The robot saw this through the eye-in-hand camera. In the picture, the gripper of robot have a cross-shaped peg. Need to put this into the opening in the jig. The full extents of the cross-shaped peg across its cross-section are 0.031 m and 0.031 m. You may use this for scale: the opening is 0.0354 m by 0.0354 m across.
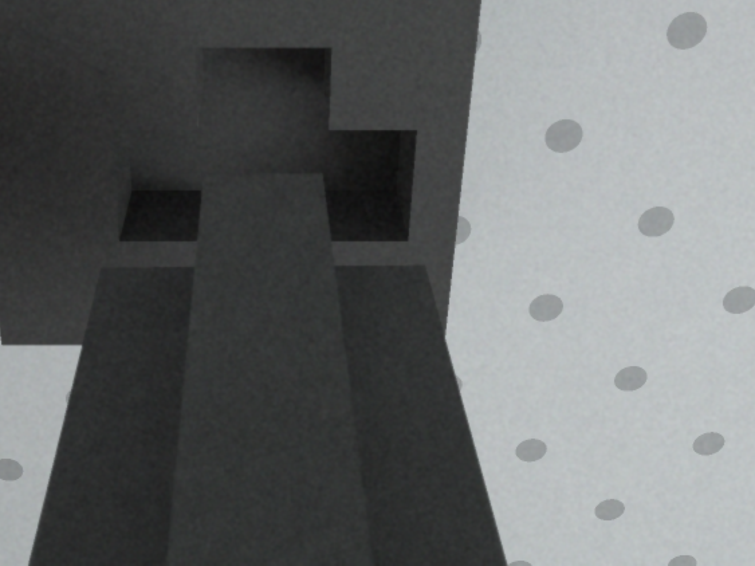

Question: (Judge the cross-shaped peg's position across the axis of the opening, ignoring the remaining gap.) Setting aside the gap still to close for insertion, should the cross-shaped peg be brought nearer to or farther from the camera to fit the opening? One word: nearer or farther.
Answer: nearer
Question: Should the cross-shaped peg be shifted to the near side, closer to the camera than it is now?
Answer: Yes
